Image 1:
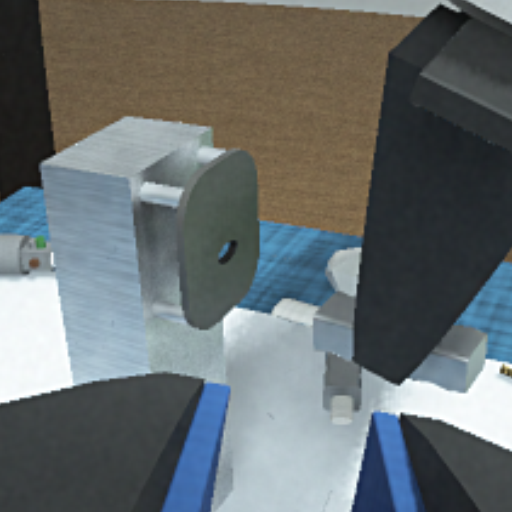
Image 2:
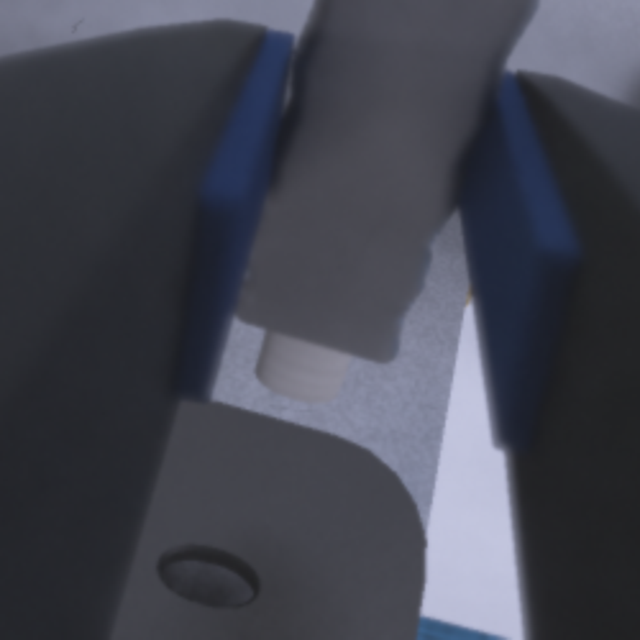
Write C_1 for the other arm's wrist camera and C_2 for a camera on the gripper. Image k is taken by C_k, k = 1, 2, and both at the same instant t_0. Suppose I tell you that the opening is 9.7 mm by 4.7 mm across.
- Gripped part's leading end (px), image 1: [279, 306]
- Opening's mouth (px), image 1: [228, 252]
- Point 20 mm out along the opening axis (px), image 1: [294, 266]
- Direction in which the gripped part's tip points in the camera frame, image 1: [-0.86, -0.27, 0.43]
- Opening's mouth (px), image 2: [208, 575]
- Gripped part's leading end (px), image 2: [295, 384]
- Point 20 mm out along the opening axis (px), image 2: [223, 461]
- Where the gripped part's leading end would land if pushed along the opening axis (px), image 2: [277, 483]
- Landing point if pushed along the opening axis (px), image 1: [223, 293]
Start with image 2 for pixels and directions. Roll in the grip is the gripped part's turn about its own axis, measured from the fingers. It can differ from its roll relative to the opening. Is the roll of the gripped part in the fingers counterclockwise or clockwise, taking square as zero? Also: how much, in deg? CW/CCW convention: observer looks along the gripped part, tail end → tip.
5.6° clockwise
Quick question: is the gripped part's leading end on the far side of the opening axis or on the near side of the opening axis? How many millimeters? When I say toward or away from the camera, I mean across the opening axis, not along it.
10.4 mm to the far side
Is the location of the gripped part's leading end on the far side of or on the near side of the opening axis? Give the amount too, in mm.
10.4 mm to the far side
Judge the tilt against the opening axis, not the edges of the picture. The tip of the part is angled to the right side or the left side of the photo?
It is angled to the left side.
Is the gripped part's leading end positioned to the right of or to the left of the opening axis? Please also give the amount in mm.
5.4 mm right
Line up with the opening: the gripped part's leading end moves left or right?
Left
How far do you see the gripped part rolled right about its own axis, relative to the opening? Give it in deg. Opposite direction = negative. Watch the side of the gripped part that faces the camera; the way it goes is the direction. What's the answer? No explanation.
2.1
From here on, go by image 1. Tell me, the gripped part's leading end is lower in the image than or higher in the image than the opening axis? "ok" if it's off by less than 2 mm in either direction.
Lower
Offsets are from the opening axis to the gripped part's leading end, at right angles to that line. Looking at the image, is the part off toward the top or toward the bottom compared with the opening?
It's off toward the bottom of the image.
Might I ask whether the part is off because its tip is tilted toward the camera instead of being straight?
No
